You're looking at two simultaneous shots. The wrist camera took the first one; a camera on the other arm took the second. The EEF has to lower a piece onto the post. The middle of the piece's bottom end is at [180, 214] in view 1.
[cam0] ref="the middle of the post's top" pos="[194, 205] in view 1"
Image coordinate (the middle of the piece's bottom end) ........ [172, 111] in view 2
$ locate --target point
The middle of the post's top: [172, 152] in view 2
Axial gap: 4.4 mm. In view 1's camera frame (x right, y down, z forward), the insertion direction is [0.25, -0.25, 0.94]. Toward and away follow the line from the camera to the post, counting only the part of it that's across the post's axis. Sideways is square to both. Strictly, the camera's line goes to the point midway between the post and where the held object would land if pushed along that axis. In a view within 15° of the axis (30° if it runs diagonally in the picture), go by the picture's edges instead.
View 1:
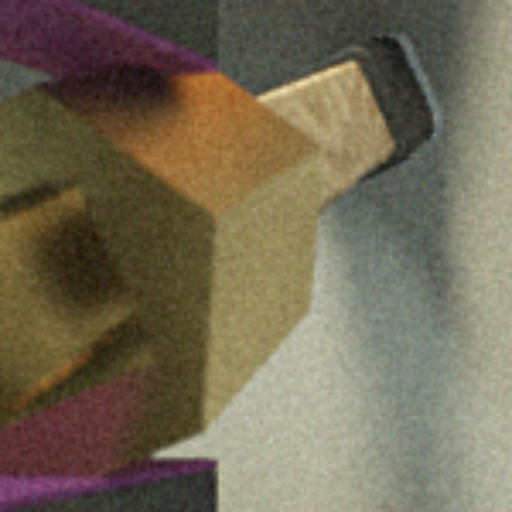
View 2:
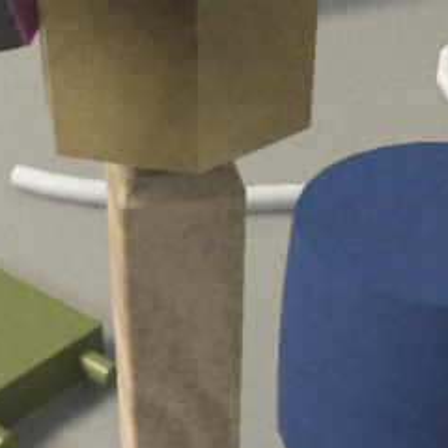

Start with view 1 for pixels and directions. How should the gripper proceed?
It's lined up and straight, so push it straight on.
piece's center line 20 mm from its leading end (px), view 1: [102, 260]
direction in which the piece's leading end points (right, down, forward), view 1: [0.24, -0.25, 0.94]
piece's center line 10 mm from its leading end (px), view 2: [170, 7]
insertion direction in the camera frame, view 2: [0.05, 0.74, 0.67]
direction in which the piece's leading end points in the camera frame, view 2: [0.05, 0.75, 0.66]
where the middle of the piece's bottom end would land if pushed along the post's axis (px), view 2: [173, 152]
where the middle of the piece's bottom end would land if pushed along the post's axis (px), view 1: [195, 206]
